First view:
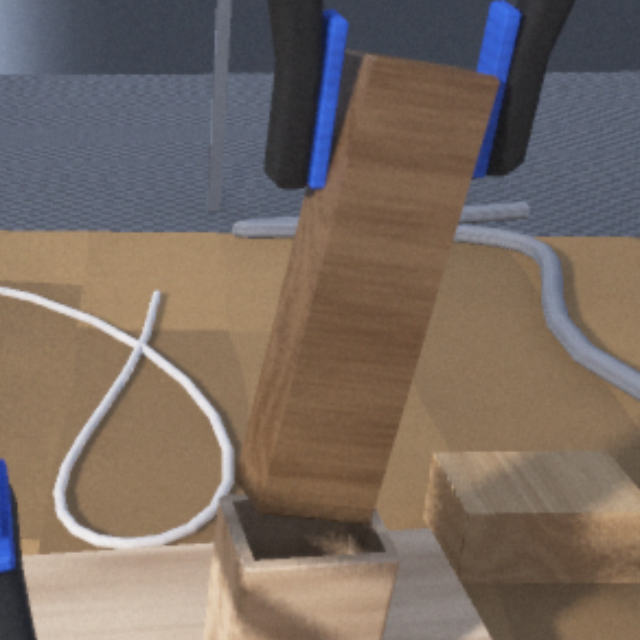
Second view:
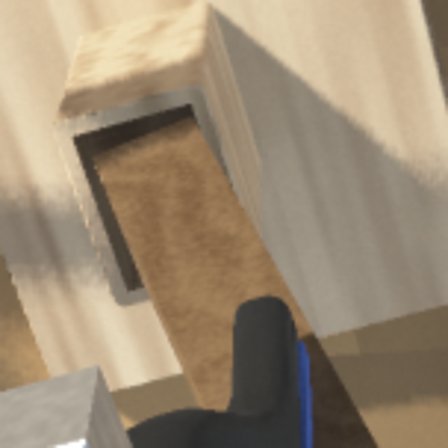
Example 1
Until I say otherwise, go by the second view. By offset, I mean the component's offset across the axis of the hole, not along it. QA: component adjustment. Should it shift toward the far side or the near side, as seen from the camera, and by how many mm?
Far side, 2 mm
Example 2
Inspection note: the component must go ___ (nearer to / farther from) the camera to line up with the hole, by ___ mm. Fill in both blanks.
Farther from, 2 mm
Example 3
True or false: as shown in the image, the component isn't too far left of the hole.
True
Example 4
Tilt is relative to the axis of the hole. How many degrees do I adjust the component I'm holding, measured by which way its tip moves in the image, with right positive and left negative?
17°
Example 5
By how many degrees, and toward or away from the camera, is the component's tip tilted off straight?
5 degrees, toward the camera.
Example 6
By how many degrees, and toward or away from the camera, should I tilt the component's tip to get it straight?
5 degrees, away from the camera.
